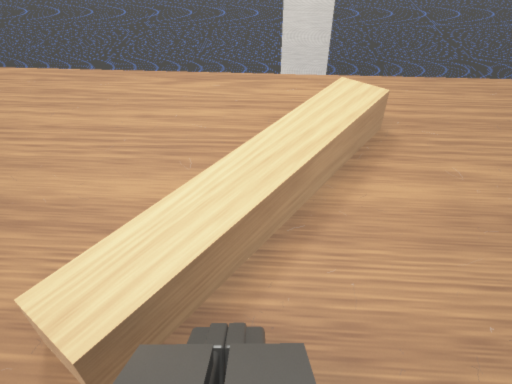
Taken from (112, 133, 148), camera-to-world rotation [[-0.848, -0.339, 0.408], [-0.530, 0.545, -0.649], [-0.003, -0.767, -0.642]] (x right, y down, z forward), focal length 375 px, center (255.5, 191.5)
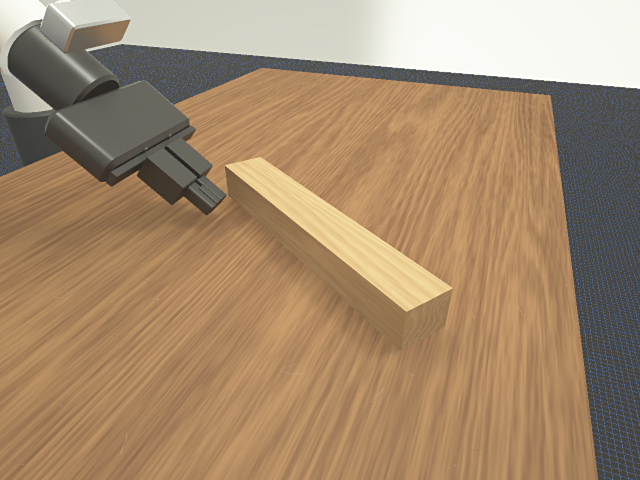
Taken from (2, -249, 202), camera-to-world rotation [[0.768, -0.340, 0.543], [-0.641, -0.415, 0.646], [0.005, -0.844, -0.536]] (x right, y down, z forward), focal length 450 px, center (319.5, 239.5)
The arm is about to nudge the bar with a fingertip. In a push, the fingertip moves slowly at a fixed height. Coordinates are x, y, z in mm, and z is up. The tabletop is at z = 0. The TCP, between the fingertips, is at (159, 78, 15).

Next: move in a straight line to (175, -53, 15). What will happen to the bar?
It slides along with almost no turn.
